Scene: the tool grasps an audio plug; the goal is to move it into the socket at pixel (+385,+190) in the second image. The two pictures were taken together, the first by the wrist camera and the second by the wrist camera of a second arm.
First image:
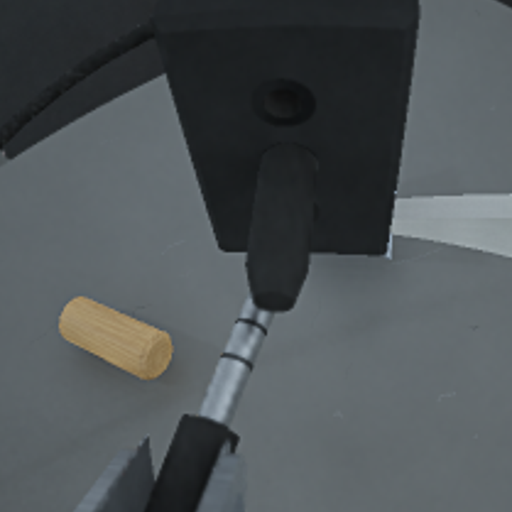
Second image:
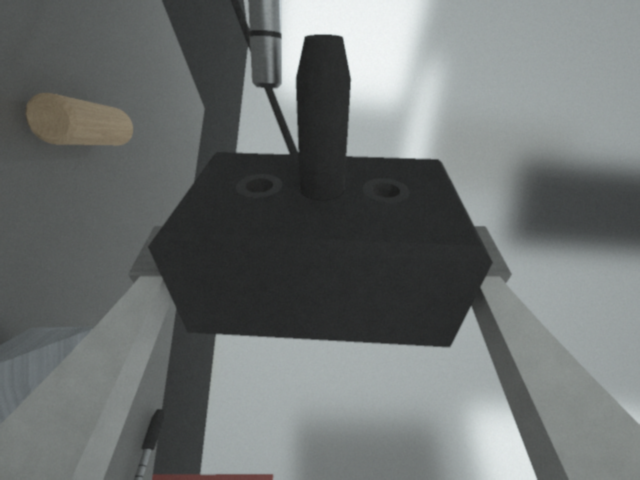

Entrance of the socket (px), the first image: (283, 103)
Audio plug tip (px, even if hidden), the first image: (268, 288)
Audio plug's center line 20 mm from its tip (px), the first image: (230, 378)
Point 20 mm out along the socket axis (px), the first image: (271, 186)
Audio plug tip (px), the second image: (267, 88)
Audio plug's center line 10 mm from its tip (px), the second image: (265, 32)
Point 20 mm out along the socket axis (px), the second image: (399, 106)
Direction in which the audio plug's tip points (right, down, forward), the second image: [-0.04, 0.90, 0.43]
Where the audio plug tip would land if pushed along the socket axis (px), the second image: (276, 179)
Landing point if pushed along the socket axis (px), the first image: (278, 200)

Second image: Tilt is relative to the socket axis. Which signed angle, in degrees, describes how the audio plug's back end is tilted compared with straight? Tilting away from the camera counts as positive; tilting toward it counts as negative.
+15°

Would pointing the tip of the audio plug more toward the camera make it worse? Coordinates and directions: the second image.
Yes

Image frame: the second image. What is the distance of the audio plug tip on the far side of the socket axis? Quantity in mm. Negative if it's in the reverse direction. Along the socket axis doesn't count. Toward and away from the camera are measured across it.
4

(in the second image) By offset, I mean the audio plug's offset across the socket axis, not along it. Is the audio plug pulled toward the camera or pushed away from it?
pushed
